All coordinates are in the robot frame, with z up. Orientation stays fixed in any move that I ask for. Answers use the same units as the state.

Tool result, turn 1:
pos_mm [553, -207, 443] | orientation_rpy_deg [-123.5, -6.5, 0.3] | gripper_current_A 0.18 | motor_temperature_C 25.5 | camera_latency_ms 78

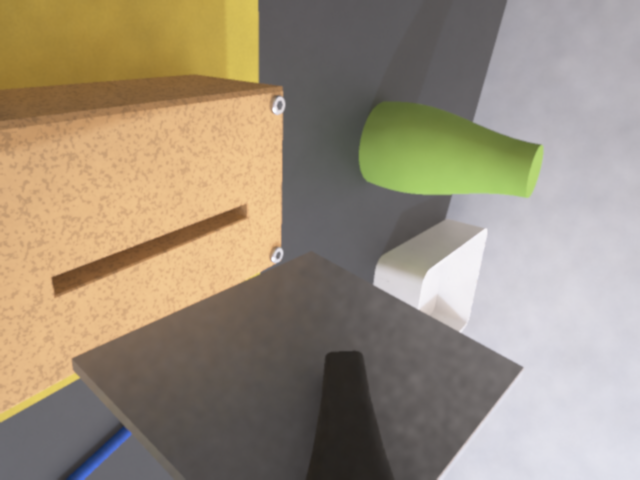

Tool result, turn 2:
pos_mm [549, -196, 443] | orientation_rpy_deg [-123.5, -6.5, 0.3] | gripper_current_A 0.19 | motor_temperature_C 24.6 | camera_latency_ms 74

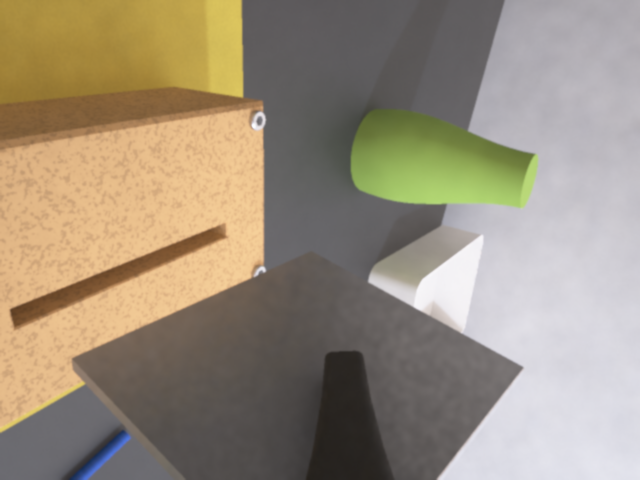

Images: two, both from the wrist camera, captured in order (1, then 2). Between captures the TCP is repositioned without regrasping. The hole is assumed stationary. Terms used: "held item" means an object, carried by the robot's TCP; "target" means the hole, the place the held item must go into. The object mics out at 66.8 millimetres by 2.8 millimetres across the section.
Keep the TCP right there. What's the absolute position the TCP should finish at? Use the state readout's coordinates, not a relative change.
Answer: [549, -196, 443]
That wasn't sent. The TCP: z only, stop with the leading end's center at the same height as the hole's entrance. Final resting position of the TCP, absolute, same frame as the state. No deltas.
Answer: [549, -196, 407]
